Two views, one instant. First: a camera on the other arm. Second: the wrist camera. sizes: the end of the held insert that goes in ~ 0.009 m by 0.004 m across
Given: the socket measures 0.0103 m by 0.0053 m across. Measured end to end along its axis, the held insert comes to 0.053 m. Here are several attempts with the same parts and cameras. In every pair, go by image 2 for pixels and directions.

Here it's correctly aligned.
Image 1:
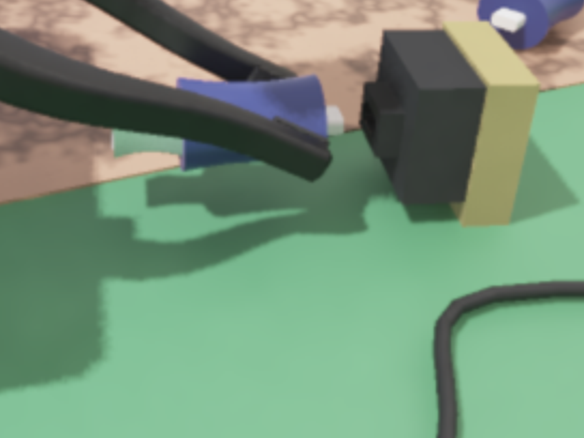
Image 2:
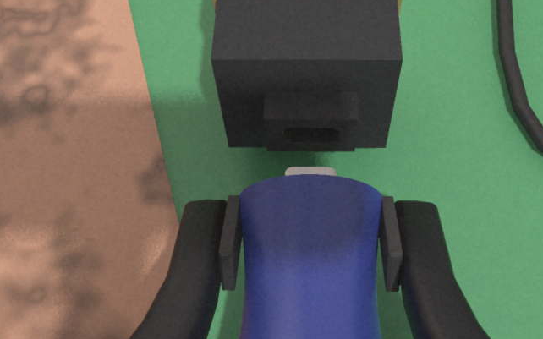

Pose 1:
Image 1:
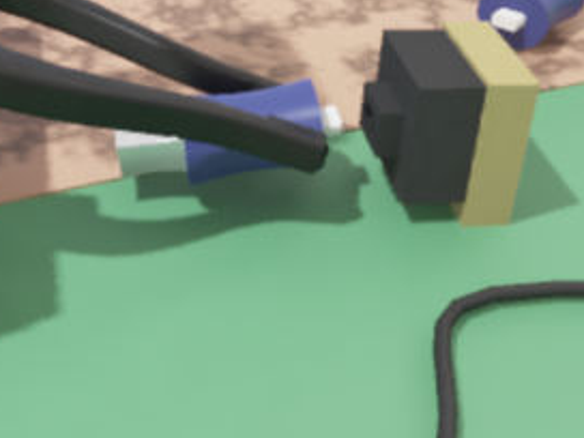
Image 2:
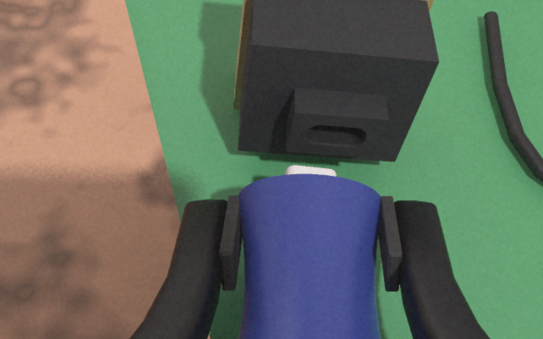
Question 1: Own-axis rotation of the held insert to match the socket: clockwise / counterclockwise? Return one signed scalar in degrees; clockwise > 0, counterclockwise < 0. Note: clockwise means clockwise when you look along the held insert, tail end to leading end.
-3
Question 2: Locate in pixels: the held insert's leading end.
(310, 172)
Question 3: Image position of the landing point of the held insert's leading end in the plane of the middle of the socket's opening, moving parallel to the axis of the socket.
(309, 142)

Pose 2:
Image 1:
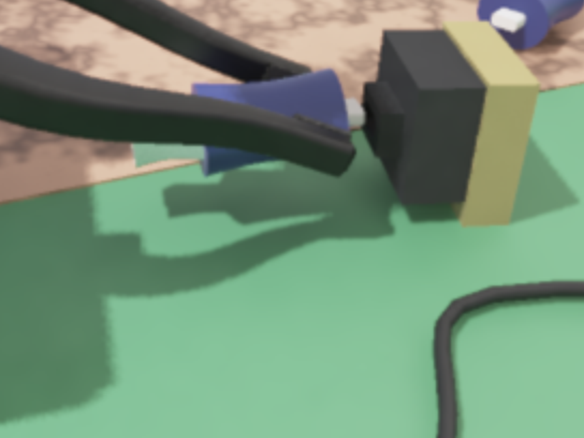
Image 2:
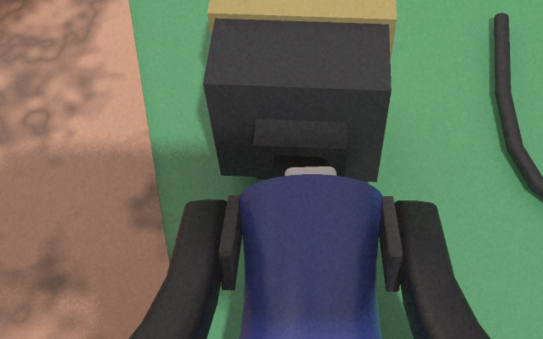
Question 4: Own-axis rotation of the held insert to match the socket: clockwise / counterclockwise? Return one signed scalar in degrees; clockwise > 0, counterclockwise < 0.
4
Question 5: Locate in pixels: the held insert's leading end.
(310, 172)
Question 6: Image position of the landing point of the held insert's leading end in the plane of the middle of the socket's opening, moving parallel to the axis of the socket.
(311, 155)

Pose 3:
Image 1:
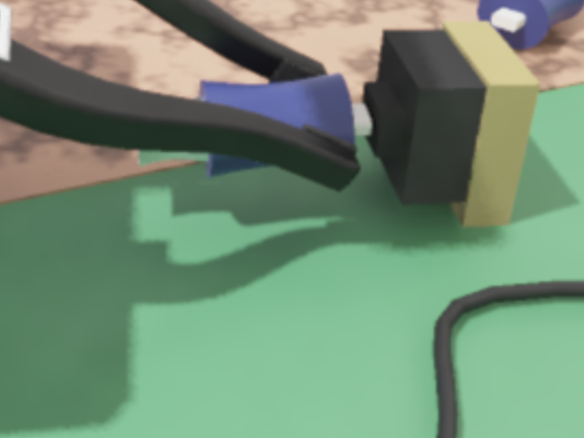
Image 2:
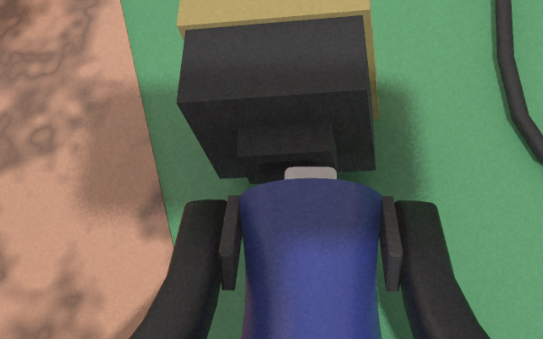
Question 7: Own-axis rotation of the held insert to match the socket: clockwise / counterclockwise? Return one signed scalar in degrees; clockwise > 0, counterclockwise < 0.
-8
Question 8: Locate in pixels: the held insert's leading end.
(310, 171)
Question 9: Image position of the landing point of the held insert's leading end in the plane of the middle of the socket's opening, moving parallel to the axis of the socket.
(310, 161)
